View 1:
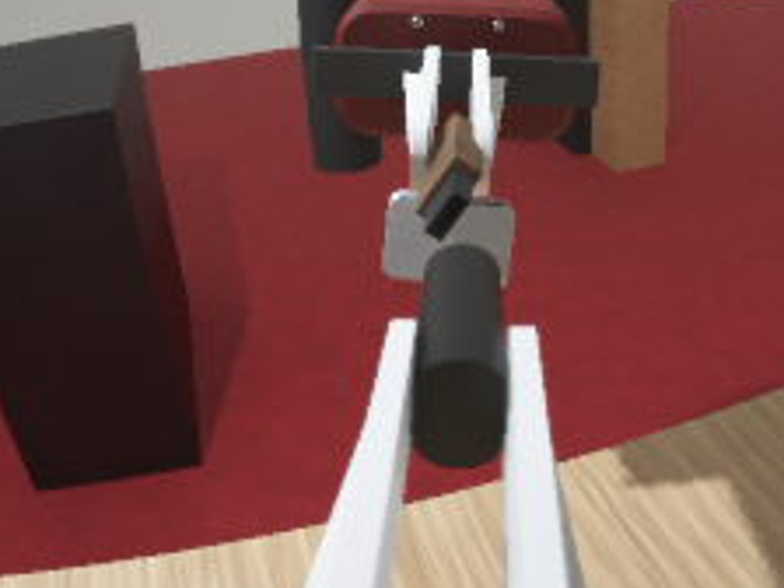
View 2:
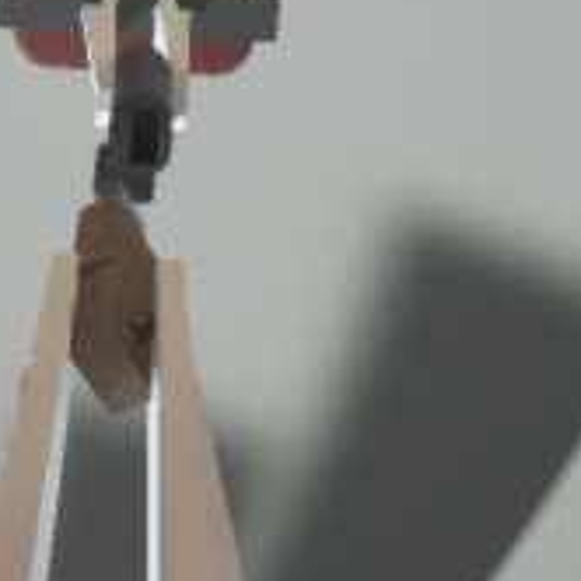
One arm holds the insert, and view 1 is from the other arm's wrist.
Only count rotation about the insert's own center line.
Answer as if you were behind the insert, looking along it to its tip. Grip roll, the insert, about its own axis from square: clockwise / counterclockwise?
Counterclockwise
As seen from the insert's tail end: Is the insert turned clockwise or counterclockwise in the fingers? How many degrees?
Counterclockwise, 31°
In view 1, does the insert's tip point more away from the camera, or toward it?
Toward
